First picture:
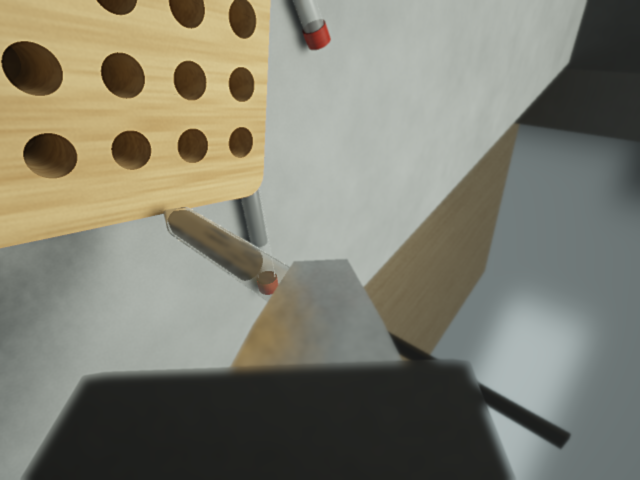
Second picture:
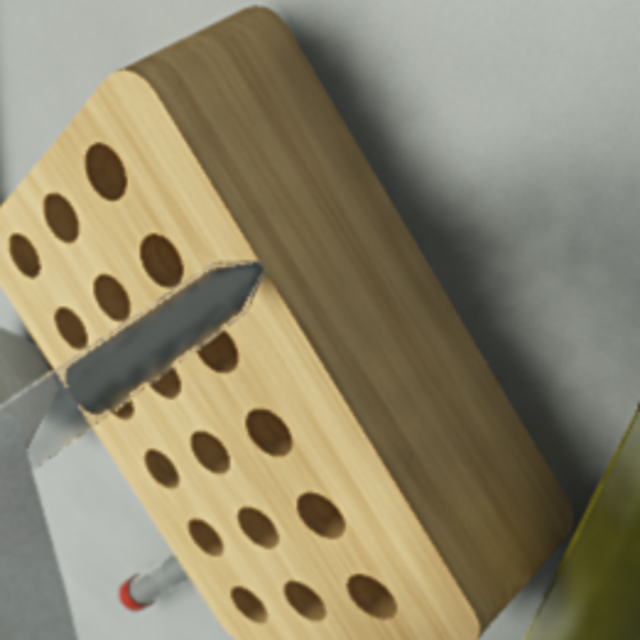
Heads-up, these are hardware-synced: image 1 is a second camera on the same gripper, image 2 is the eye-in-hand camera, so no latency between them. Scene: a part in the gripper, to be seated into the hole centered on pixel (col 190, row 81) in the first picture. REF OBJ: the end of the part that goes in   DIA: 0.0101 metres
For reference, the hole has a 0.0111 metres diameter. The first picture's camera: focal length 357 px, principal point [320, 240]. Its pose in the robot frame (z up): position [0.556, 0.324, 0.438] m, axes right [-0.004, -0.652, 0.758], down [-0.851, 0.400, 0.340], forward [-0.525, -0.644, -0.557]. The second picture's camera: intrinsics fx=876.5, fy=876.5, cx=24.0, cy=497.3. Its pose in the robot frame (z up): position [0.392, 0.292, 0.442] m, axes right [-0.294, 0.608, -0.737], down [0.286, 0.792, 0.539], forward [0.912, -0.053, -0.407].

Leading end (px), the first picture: [167, 212]
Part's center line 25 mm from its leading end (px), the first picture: [211, 241]
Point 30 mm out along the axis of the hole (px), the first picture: [256, 92]
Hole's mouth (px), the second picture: [111, 298]
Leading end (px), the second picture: [259, 266]
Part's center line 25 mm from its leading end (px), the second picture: [162, 335]
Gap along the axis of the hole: 0.02 cm
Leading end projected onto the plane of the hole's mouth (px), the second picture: [260, 266]
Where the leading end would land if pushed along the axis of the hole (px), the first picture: [166, 212]

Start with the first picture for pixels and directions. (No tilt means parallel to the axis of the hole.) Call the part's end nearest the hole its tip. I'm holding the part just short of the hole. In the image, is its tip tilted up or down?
Up

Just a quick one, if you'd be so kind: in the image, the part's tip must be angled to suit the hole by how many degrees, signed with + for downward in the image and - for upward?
+2°

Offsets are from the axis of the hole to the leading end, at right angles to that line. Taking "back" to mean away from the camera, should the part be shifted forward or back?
forward

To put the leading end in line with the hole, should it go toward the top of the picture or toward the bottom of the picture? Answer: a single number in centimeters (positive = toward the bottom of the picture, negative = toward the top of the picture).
-4.10

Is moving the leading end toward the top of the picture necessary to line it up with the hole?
Yes

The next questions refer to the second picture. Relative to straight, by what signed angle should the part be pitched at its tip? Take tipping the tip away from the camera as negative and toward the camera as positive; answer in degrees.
+2°

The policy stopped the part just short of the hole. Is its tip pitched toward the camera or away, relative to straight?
Its tip is pitched away from the camera.
